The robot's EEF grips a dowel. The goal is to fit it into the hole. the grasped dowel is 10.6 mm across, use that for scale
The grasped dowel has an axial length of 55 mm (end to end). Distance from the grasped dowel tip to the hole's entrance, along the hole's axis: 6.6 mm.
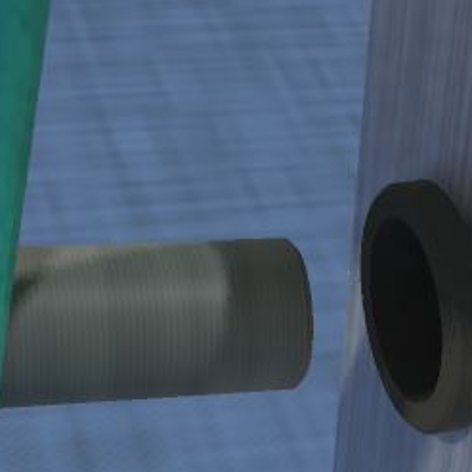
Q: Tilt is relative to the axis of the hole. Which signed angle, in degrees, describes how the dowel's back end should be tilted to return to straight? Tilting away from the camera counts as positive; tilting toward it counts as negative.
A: -3°

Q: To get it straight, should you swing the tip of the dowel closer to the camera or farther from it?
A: farther

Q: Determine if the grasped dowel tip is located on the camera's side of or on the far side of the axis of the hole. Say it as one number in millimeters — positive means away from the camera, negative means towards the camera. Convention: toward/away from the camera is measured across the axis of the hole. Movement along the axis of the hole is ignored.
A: 3.7

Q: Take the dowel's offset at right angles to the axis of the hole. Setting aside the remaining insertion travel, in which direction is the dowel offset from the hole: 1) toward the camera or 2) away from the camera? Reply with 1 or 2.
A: 2

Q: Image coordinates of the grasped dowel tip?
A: (295, 313)

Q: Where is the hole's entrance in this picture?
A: (404, 310)

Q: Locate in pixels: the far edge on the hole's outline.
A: (372, 315)

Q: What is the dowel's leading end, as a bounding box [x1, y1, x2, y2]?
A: [279, 245, 313, 380]

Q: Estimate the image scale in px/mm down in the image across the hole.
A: 14.4

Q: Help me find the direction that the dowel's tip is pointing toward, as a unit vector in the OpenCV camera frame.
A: [0.93, -0.07, 0.37]

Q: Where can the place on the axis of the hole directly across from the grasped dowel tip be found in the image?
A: (314, 324)

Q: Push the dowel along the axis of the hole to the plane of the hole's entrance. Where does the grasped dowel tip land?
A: (384, 300)

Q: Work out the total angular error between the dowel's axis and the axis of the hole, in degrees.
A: 6 deg
